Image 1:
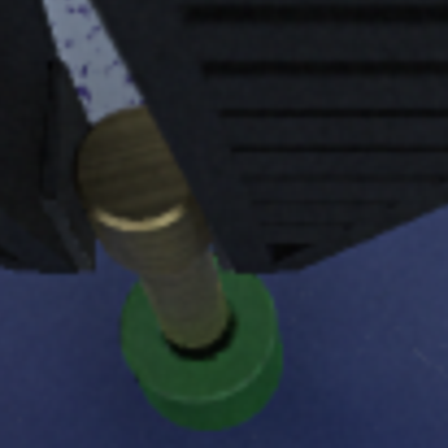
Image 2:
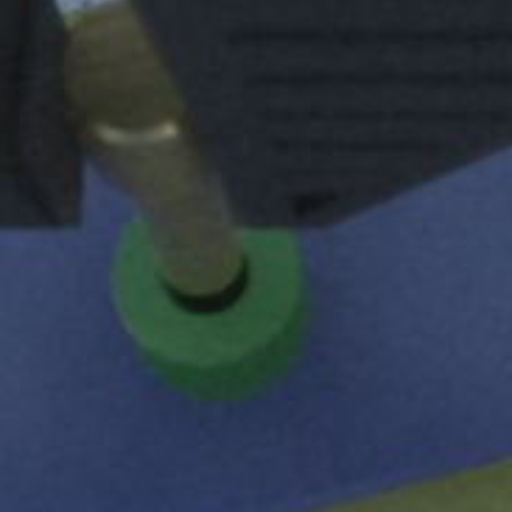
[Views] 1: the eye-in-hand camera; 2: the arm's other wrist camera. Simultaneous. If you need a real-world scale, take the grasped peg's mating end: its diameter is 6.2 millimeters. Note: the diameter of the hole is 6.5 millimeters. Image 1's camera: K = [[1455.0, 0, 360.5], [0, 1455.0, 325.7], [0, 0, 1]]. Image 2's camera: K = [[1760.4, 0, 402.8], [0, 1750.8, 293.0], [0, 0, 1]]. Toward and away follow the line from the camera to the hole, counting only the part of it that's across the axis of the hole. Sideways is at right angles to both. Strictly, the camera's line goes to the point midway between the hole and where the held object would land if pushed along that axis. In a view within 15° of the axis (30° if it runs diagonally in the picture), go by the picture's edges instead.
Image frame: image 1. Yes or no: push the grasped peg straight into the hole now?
Yes. It's lined up and straight, so slide it straight in.
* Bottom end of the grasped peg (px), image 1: (193, 314)
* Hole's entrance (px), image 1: (197, 324)
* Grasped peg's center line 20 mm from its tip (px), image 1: (163, 233)
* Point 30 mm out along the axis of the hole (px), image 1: (152, 198)
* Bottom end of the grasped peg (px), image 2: (200, 255)
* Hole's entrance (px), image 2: (205, 272)
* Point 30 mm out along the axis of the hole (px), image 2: (151, 115)
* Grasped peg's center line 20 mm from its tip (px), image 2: (165, 152)
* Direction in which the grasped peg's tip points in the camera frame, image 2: [0.00, 0.30, 0.95]
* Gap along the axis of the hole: 4 mm
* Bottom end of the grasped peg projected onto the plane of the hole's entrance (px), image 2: (205, 270)
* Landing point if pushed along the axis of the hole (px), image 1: (197, 326)

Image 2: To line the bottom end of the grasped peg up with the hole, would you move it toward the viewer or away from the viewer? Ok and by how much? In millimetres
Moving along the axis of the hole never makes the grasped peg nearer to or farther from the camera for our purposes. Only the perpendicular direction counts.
0 mm
